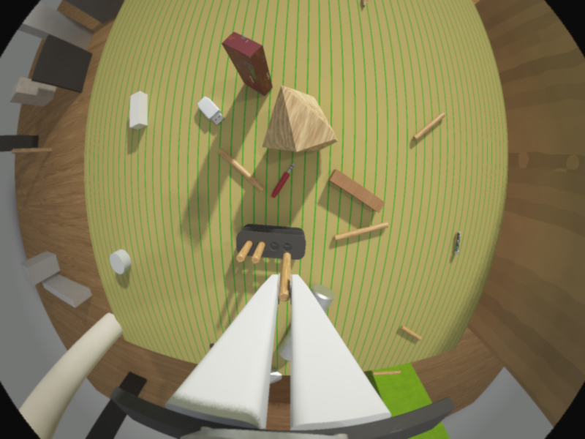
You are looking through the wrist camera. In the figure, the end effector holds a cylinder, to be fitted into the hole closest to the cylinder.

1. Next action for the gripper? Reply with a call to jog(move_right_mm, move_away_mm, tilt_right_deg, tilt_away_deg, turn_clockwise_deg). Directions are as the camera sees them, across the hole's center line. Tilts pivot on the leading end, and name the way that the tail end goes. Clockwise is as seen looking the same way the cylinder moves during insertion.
jog(-0.4, 0.1, 0, 0, 0)
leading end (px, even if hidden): (286, 256)
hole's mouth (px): (287, 247)
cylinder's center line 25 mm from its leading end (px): (286, 267)
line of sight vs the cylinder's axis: 22°
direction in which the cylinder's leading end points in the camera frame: [0.00, -0.21, 0.98]
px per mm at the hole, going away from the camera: 0.9
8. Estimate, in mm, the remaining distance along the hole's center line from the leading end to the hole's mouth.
Unclear from this far: roughly 21 to 44 mm. A closer look would settle it.
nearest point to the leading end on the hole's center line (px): (286, 256)
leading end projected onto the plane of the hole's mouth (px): (287, 247)
